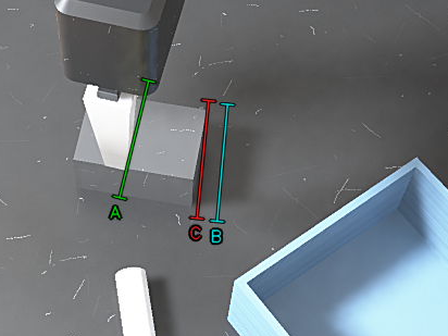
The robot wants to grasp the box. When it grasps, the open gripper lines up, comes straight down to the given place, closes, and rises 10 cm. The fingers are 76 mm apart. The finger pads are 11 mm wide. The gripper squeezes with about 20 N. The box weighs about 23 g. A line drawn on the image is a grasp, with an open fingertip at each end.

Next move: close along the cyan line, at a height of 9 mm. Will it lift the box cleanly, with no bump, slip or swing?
No
